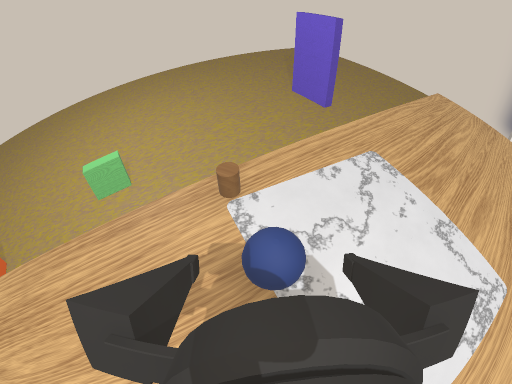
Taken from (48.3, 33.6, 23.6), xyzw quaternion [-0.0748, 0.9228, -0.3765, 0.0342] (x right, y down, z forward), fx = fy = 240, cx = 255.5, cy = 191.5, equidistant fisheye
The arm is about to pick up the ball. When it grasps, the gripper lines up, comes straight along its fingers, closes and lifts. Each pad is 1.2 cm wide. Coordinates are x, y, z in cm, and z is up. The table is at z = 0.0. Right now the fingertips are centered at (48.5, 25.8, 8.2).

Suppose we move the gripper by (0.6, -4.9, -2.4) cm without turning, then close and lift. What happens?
It slips out of the fingers as they lift.

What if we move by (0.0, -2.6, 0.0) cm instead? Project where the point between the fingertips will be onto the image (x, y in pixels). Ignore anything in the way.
(276, 236)

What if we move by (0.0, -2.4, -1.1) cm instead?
(275, 245)

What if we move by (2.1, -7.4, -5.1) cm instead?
(259, 223)

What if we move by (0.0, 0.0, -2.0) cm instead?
(271, 277)

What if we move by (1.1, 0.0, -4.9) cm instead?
(257, 288)

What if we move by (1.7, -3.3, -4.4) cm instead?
(256, 253)

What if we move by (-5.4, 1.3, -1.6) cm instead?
(339, 297)

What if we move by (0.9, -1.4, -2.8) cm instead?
(261, 265)
